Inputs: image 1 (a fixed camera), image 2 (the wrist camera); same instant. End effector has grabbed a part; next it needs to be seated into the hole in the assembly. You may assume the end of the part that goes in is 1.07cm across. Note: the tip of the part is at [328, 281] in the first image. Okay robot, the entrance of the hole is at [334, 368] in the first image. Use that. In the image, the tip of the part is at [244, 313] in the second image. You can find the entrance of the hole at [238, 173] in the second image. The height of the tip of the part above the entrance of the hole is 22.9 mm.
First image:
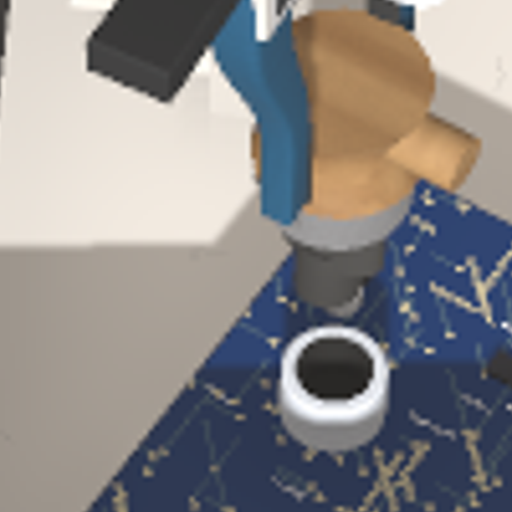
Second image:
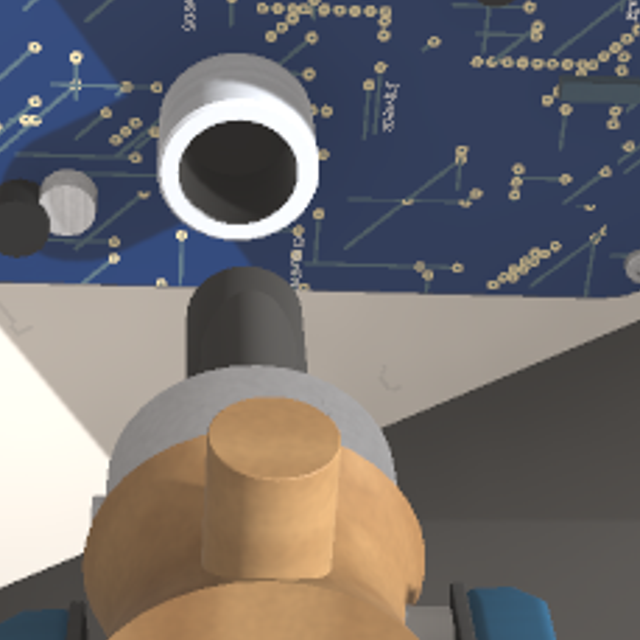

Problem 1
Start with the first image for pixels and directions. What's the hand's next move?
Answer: Shift the part 1.6 mm to the right and 0.7 mm nearer to the camera. Then slide it straight in.
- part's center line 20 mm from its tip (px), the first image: [334, 204]
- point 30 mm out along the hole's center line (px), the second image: [244, 343]
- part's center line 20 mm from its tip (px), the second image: [249, 448]
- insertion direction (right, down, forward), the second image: [-0.02, -0.44, 0.90]
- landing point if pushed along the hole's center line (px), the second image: [239, 187]
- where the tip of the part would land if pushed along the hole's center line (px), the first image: [324, 364]
